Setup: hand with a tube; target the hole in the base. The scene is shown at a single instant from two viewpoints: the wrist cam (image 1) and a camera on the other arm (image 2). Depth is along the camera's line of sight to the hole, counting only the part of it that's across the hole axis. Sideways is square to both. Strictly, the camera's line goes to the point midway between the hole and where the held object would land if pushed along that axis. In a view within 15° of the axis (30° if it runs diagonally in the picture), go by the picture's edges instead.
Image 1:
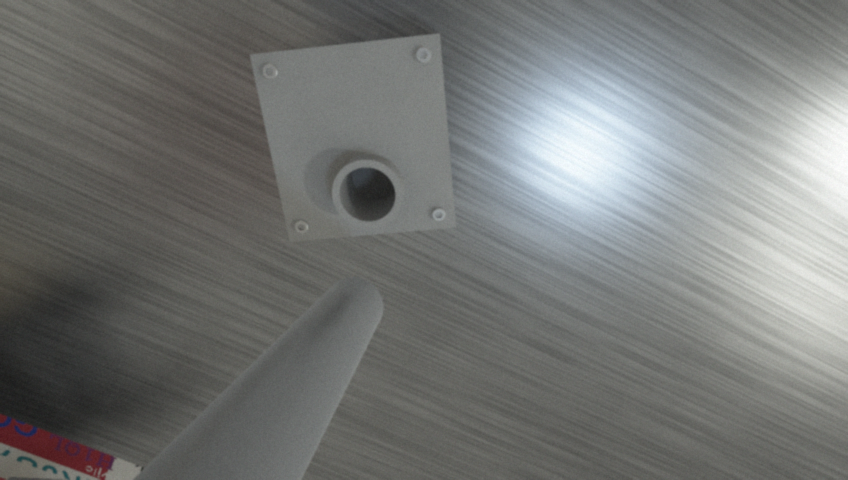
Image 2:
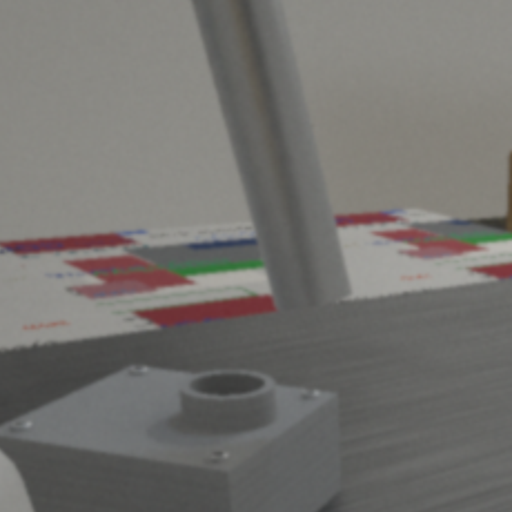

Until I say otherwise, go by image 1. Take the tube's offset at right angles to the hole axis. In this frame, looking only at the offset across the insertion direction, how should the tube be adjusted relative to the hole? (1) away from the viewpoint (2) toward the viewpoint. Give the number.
2
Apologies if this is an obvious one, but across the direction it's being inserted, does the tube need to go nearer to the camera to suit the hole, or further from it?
nearer
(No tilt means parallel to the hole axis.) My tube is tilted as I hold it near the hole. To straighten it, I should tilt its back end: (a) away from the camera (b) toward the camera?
a
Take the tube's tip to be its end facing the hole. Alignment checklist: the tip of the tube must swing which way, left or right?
left
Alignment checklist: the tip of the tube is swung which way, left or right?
right
